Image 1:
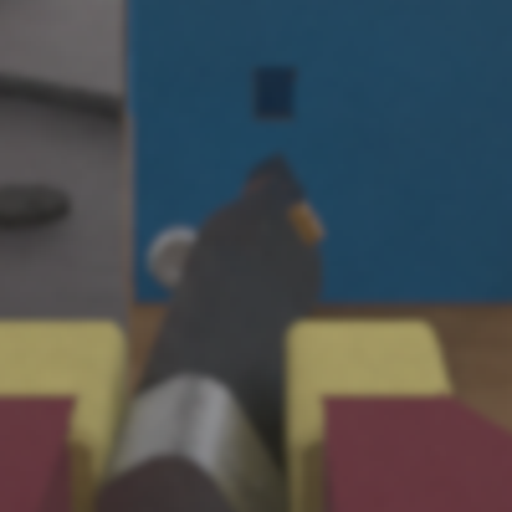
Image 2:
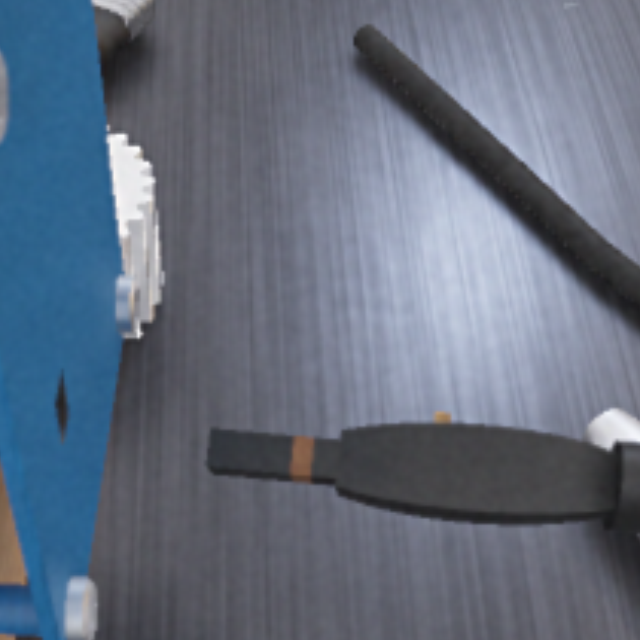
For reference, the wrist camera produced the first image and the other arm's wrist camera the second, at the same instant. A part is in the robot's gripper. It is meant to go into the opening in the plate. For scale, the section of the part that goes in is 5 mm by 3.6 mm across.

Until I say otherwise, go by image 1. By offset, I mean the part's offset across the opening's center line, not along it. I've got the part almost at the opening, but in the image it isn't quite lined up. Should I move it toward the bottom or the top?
top
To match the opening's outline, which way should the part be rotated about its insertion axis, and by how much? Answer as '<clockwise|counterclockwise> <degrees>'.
clockwise 31
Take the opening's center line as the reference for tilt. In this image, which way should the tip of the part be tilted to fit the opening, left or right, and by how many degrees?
Left, 5 degrees
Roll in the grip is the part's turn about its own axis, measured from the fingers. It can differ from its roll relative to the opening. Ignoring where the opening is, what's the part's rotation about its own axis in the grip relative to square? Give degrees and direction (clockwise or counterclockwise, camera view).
31° counterclockwise
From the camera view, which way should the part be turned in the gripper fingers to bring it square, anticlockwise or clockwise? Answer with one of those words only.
clockwise
